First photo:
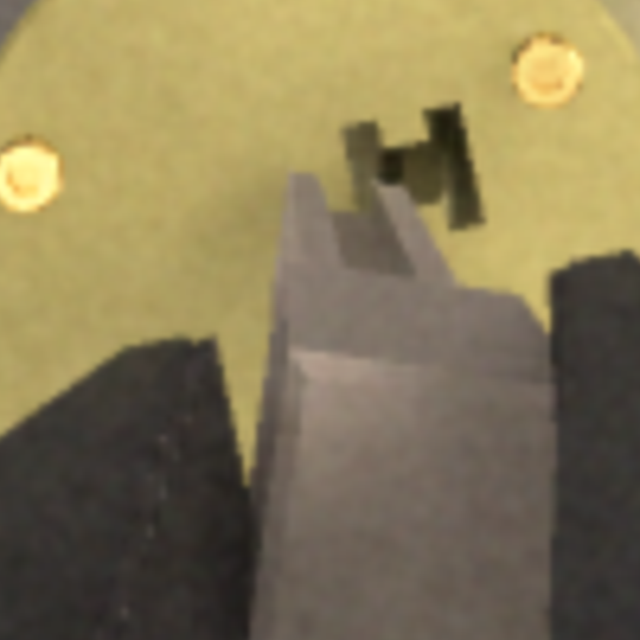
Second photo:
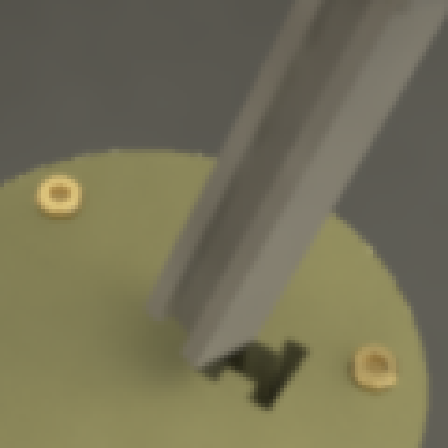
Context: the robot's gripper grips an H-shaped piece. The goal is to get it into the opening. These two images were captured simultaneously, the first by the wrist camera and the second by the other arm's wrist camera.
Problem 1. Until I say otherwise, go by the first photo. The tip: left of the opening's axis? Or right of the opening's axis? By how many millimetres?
left, 5.7 mm
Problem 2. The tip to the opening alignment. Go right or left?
right
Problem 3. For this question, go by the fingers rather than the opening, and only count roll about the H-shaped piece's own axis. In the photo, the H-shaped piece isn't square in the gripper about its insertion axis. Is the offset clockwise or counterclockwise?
Clockwise
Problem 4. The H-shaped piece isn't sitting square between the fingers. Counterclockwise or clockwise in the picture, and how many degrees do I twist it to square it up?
Counterclockwise, 19.4°
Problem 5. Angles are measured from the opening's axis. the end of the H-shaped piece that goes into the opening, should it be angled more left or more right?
right
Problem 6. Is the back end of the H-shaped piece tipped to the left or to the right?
right
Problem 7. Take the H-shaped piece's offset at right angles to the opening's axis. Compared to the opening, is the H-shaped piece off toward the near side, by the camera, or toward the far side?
Toward the far side, 5.0 mm.
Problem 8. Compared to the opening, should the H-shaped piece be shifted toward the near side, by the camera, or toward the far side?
Toward the near side, 5.0 mm.
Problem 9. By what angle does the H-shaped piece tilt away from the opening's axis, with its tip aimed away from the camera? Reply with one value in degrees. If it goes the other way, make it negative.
13.3
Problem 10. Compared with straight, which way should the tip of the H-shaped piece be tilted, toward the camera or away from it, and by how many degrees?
Toward the camera, 13.3°
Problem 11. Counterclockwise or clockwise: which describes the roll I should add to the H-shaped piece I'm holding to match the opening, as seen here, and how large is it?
Counterclockwise, 20.3°.
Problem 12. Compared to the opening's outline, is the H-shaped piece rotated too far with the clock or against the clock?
with
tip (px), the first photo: (338, 241)
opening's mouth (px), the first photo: (413, 175)
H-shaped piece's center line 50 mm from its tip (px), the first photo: (371, 362)
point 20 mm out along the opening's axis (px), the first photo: (402, 260)
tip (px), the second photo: (199, 323)
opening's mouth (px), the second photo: (252, 360)
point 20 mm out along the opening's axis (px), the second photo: (272, 269)
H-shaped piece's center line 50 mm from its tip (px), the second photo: (353, 40)
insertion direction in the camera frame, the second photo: [-0.07, 0.61, 0.79]
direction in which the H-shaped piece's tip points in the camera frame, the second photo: [-0.30, 0.64, 0.71]
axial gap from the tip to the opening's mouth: 5.6 mm
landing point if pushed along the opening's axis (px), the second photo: (195, 347)
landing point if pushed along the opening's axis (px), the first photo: (343, 217)
